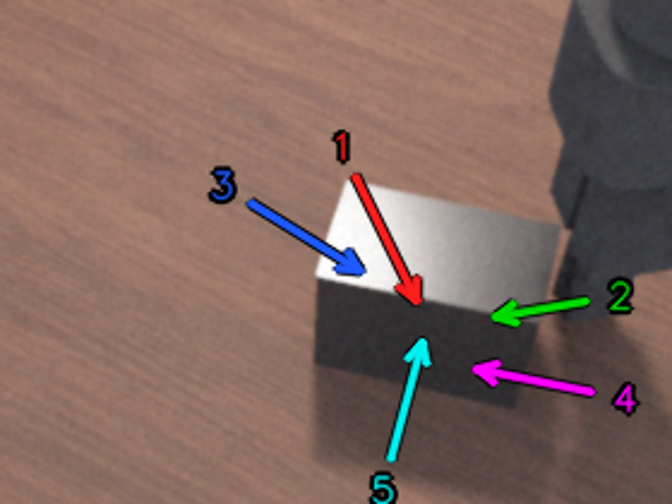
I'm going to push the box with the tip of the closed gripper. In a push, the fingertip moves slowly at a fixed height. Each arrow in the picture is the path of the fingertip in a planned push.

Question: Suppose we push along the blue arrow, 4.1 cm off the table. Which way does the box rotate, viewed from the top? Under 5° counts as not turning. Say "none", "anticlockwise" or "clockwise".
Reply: anticlockwise
